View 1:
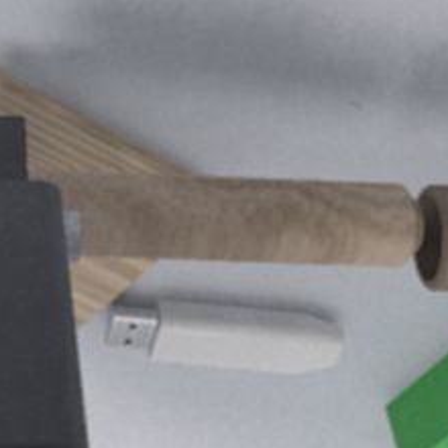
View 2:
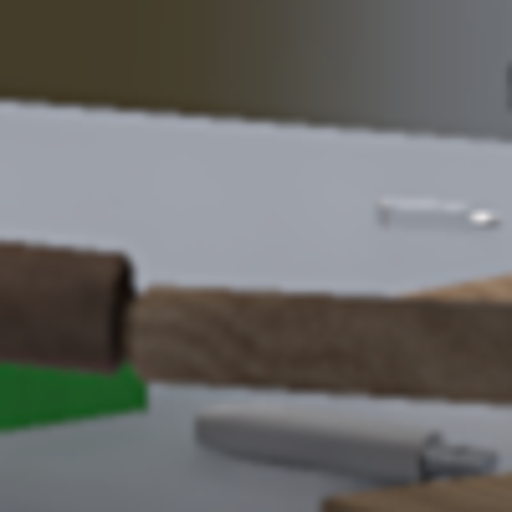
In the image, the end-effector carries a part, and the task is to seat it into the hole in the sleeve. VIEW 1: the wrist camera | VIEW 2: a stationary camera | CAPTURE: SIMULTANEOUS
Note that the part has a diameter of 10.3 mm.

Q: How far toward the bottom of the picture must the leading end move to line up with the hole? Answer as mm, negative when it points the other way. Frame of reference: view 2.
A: -1.8

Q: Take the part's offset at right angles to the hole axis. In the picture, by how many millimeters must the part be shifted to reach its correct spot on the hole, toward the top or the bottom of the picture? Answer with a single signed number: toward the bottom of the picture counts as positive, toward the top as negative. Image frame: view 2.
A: -1.8 mm

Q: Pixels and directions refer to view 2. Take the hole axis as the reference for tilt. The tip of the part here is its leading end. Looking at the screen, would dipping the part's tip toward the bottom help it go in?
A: No

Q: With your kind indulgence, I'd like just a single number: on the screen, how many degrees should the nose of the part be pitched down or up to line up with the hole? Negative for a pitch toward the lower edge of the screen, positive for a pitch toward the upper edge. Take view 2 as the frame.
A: +2.9°

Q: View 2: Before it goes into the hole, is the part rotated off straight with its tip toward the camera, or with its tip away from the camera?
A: It's rotated with its tip away from the camera.

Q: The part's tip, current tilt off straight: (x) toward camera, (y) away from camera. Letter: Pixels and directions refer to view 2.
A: y
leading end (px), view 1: (411, 225)
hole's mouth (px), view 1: (427, 237)
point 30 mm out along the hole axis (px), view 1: (179, 233)
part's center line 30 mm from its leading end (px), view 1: (170, 216)
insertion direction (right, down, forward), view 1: [1.00, 0.01, -0.02]
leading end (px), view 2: (135, 332)
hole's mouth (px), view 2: (122, 314)
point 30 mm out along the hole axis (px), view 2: (397, 344)
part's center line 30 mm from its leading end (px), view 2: (405, 348)
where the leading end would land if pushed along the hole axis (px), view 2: (120, 331)
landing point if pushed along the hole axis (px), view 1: (424, 226)
